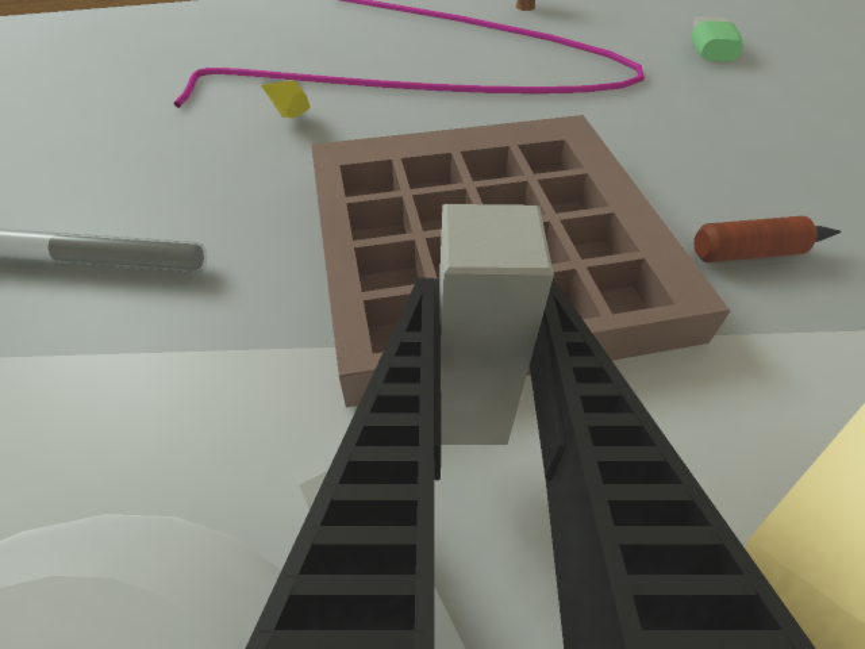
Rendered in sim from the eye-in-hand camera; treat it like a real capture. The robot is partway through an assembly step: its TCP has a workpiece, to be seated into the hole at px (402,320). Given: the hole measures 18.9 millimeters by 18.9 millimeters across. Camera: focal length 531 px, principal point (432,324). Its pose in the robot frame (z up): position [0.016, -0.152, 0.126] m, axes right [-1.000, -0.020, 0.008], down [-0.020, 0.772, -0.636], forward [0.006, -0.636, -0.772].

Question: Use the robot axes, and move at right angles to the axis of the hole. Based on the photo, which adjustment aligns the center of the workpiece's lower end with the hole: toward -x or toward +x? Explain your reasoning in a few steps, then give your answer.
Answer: Move to the right ≈ -17.2 mm, along [-1.00, -0.01, 0.00]
Move further from the camera ≈ 30.4 mm, along [0.01, -1.00, 0.00]
x: -17.2 × -1.0 + 30.4 × 0.01 = 17.5 mm
Final answer: +x
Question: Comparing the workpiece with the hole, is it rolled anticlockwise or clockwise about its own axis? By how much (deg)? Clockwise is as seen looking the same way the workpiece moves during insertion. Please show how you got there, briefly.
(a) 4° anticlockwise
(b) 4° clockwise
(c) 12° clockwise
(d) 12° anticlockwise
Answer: Across its leading end, its midline runs from (438,414) to (501,415)
Matched to the hole, that would run from (439,420) to (499,409)
So it's rolled about 12° clockwise
Final answer: c
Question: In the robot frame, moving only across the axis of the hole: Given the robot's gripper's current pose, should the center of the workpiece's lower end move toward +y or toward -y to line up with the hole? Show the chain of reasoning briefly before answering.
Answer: Move to the right ≈ -17.2 mm, along [-1.00, -0.01, 0.00]
Move further from the camera ≈ 30.4 mm, along [0.01, -1.00, 0.00]
y: -17.2 × -0.01 + 30.4 × -1.0 = -30.2 mm
Final answer: -y
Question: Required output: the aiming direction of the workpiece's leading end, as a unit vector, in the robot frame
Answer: [0.01, 0.00, -1.00]
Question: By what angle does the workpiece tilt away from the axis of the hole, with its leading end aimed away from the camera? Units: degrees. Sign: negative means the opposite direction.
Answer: 0
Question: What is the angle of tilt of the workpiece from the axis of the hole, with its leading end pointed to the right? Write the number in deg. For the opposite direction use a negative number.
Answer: -1
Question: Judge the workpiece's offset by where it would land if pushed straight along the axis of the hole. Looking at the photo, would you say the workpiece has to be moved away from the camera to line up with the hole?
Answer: Yes
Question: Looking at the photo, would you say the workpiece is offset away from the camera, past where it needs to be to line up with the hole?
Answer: No
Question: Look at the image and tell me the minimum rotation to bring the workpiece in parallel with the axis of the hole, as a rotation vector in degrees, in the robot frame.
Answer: [0, 1, 0]
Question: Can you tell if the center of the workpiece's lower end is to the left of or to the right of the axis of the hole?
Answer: Right
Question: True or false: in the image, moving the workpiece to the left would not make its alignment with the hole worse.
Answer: True
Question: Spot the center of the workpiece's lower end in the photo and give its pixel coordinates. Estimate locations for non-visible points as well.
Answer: (469,414)
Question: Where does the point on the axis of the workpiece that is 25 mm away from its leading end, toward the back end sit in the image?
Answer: (479,349)
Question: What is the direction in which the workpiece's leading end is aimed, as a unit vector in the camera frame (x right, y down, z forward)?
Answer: [-0.02, 0.64, 0.77]
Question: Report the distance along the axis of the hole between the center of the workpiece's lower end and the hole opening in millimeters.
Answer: 3.0 mm
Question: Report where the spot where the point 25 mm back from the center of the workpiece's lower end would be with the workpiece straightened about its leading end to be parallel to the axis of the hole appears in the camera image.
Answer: (477,349)
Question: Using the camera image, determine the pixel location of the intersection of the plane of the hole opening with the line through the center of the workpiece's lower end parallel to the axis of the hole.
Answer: (469,421)
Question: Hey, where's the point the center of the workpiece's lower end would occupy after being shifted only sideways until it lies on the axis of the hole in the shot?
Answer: (401,313)
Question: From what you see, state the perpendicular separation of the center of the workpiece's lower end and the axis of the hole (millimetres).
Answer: 35.0
